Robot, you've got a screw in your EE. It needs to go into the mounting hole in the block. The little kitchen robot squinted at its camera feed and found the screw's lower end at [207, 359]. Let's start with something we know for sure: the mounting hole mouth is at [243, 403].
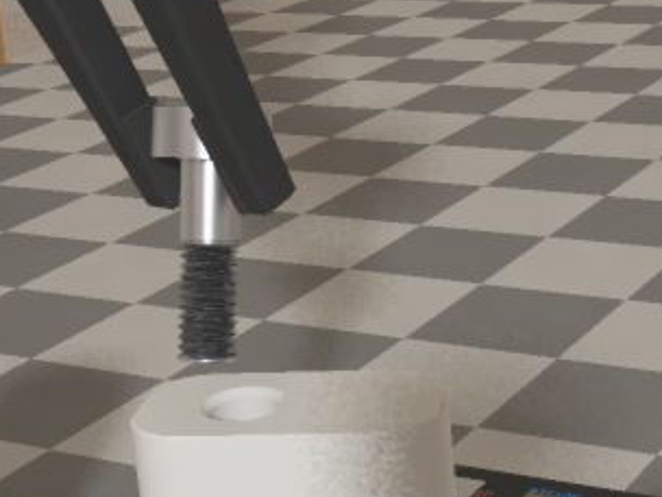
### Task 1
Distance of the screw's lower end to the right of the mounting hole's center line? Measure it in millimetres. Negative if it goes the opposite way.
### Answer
-5

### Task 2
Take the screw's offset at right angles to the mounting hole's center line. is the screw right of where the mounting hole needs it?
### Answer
no

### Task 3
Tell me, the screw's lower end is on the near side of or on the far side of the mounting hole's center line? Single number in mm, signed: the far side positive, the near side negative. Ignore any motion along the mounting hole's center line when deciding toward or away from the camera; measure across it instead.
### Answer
7

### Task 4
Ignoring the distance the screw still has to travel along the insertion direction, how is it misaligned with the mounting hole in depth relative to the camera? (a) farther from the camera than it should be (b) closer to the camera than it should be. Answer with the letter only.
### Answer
a

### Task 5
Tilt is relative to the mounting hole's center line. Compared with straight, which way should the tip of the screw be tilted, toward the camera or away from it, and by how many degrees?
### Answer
Away from the camera, 14°
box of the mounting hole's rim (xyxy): [207, 389, 279, 418]
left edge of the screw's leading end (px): [177, 359]
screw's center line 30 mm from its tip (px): [211, 171]
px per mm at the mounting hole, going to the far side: 2.4
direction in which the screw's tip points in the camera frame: [-0.02, 1.00, 0.01]
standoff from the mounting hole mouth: 6 mm
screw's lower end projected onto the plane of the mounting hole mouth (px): [211, 391]
